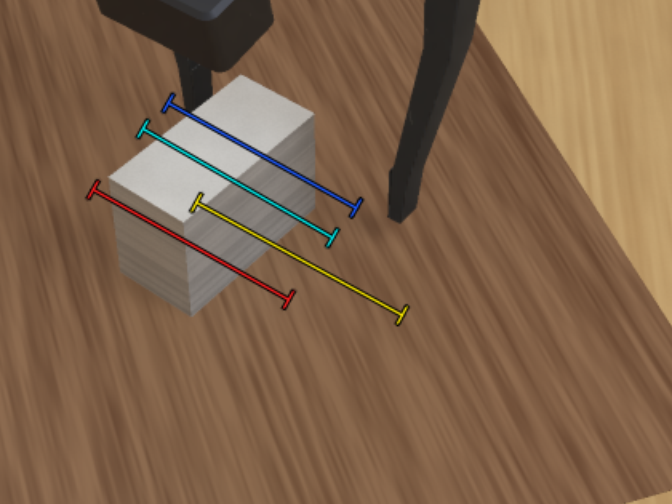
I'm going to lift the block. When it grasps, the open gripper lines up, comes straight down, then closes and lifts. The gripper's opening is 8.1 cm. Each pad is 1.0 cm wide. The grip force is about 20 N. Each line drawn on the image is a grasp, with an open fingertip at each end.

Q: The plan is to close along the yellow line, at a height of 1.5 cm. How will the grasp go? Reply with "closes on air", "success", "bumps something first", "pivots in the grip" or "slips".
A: bumps something first
